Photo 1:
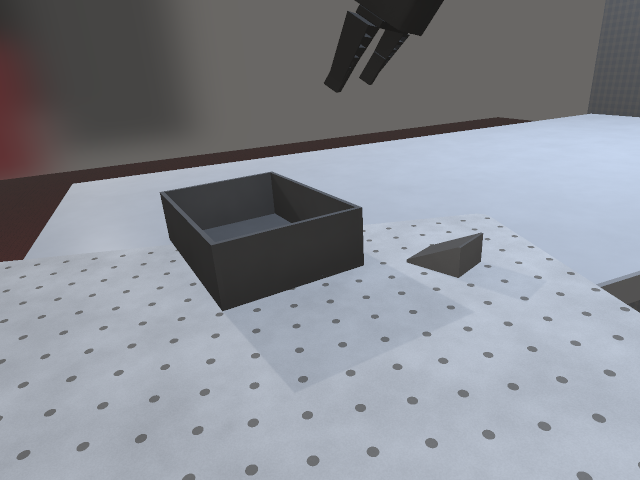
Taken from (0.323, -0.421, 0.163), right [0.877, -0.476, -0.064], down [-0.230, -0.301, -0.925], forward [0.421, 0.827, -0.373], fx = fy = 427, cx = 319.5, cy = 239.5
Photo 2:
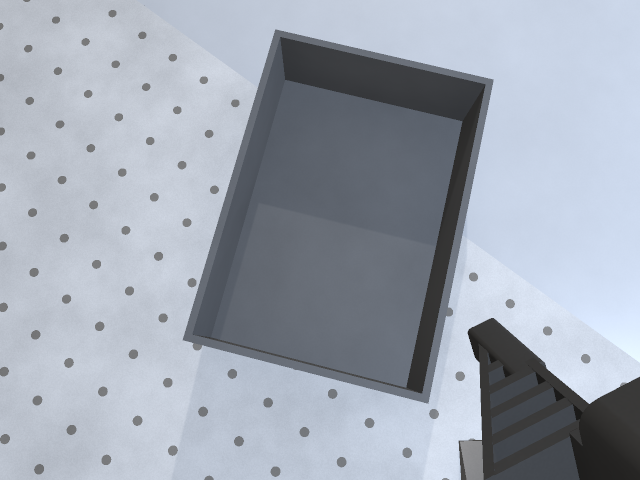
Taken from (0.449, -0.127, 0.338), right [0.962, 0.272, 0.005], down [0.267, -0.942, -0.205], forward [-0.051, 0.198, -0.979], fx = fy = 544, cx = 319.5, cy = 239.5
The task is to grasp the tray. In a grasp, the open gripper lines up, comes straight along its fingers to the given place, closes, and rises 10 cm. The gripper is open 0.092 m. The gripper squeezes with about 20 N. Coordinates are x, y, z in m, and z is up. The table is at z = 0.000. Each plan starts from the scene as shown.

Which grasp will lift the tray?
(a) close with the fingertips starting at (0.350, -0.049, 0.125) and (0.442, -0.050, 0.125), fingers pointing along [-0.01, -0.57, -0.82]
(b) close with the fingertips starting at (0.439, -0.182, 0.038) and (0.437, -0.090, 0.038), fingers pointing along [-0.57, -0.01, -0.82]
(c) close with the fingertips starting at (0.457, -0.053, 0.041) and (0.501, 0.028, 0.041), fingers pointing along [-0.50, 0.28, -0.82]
(b)

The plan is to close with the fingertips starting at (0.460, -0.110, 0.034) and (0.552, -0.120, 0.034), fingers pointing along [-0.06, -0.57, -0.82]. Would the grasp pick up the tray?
Yes

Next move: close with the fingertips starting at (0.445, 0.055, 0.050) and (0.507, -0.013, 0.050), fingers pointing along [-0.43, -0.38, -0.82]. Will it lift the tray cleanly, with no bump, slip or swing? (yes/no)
no

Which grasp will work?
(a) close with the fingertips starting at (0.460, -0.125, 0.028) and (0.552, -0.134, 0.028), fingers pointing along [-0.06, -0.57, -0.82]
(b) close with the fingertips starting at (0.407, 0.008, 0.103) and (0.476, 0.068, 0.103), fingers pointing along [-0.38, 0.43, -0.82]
(a)
